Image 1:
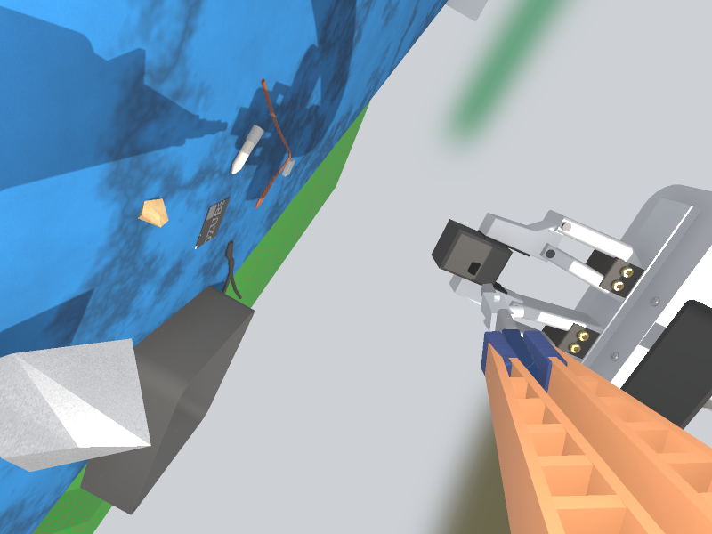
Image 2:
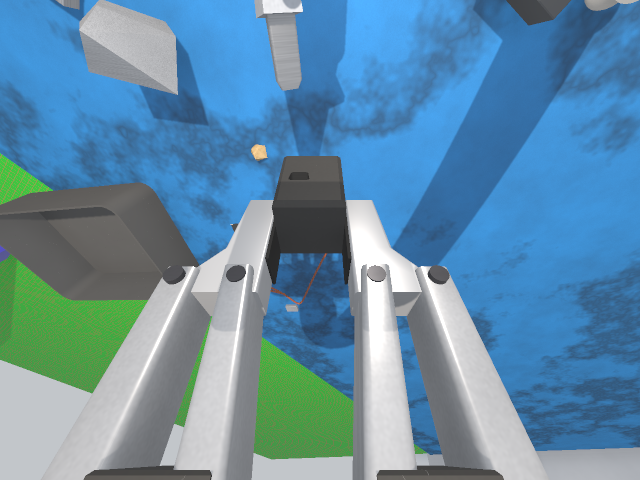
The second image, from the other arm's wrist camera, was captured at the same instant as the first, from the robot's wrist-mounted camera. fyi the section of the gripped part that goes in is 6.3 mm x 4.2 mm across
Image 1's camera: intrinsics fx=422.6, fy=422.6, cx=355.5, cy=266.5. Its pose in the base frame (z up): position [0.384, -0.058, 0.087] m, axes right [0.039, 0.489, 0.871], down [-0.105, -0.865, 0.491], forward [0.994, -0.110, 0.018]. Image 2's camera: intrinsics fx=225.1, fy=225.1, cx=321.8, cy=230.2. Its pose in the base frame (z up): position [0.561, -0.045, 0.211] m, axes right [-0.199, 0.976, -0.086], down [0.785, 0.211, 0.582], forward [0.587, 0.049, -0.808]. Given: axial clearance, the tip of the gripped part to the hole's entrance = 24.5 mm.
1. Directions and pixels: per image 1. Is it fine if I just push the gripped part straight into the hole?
No. Swing the gripped part's tail end 7° right, pivoting on its tip. Turn it 24° clockwise, as seen from its tail end. Move the gripped part 1.7 mm right. Then guide it straight in.
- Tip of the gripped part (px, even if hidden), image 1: [485, 288]
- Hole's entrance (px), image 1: [473, 268]
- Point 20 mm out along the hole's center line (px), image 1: [486, 283]
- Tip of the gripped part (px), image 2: [289, 88]
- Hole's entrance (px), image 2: [299, 175]
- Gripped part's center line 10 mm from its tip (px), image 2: [282, 37]
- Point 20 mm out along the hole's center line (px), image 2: [293, 109]
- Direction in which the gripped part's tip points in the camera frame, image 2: [0.07, 0.77, 0.64]
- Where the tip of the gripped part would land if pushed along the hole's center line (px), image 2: [296, 173]
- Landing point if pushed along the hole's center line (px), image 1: [470, 268]
